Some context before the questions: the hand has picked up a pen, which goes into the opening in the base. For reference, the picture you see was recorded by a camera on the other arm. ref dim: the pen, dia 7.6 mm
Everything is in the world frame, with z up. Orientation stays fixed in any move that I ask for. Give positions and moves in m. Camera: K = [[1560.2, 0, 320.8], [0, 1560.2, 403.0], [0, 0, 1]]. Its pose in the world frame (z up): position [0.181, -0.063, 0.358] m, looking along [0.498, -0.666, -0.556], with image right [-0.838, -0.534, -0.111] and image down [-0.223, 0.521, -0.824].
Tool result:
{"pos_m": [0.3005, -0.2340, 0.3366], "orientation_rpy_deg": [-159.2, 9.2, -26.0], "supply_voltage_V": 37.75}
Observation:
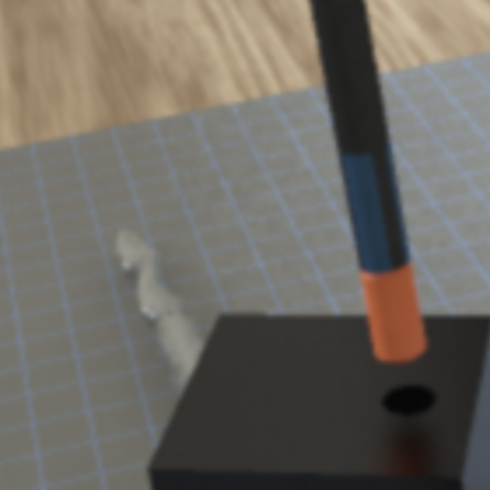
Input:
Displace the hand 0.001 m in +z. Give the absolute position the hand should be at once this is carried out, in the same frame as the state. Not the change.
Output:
[0.3005, -0.2340, 0.3376]
